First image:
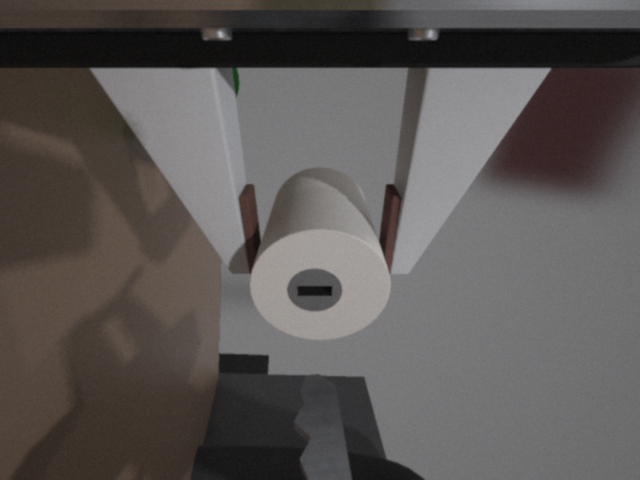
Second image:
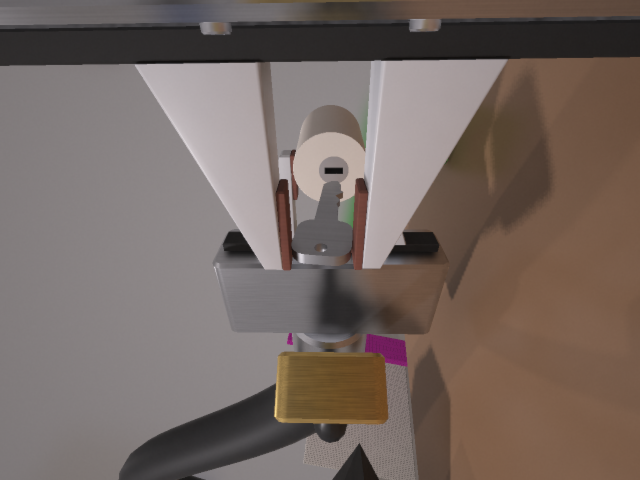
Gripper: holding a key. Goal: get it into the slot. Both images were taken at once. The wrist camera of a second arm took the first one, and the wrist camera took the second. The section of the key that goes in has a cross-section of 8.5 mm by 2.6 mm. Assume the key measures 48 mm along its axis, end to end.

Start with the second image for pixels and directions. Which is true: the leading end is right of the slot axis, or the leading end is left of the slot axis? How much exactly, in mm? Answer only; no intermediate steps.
0.3 mm right
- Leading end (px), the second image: (334, 183)
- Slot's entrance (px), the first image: (314, 290)
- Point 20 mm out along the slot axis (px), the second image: (334, 190)
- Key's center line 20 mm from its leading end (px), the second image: (329, 209)
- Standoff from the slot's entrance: 22.6 mm
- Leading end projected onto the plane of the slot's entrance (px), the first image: (314, 303)
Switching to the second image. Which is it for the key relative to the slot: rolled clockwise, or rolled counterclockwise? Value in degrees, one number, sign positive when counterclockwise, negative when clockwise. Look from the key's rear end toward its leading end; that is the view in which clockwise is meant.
0.0
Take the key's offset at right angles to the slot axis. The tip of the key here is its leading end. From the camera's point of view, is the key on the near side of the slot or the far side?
The near side.
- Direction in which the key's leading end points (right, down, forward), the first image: [-0.11, -0.50, 0.86]
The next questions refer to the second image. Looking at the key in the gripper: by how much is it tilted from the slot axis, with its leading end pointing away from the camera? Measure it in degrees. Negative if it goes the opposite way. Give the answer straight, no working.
-0.2
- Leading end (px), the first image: (313, 378)
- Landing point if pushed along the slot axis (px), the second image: (333, 162)
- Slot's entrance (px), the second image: (333, 170)
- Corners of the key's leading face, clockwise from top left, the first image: (306, 375), (319, 373), (319, 382), (307, 383)
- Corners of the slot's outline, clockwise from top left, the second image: (324, 167), (343, 167), (343, 173), (324, 173)
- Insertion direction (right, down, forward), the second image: [0.02, -0.60, 0.80]
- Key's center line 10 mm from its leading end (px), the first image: (318, 428)
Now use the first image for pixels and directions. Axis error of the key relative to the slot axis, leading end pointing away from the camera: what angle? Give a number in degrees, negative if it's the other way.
+0.6
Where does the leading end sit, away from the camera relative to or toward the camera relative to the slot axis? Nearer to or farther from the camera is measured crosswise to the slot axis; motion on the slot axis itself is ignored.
Away
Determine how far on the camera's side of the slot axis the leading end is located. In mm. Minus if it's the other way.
-4.3
